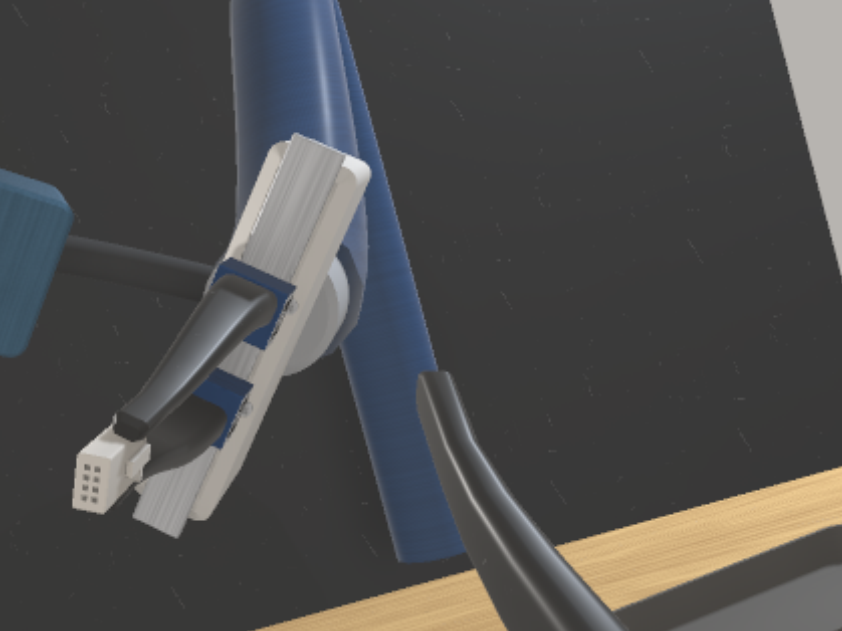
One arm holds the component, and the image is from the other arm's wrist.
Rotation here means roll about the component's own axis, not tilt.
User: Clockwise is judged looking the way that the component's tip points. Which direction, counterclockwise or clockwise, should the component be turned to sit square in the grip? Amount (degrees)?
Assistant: Counterclockwise, 15°
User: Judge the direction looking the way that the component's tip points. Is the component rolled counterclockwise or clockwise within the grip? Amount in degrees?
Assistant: Clockwise, 15°
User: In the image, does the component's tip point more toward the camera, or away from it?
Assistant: Toward
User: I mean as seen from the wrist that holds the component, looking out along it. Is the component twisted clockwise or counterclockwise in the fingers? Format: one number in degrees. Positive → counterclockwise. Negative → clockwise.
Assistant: -15
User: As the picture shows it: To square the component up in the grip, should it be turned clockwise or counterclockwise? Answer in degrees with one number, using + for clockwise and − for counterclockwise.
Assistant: 15
